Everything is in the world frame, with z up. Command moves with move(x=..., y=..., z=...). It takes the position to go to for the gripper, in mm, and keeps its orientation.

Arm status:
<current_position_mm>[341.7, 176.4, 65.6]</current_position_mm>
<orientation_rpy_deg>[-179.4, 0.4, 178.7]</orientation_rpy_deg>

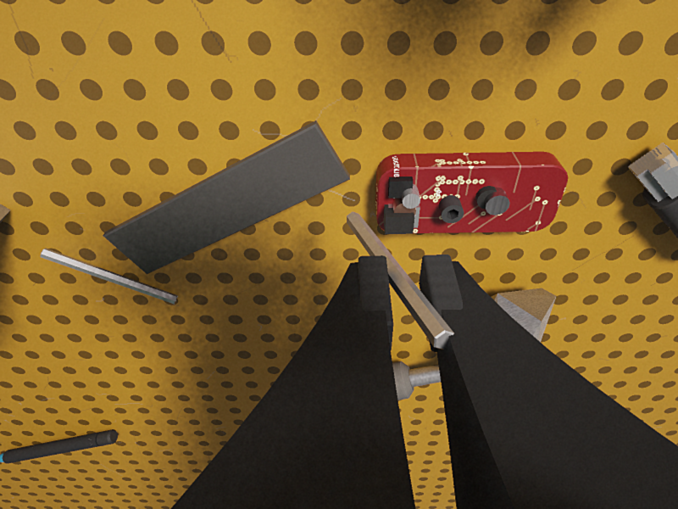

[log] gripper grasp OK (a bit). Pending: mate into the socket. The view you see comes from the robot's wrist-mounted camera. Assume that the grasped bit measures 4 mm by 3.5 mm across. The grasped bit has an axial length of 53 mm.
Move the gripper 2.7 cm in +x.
move(x=368.7, y=176.4, z=65.6)
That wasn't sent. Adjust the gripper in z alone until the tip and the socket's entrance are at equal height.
move(x=341.7, y=176.4, z=43.1)
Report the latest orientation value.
[-179.4, 0.4, 178.7]
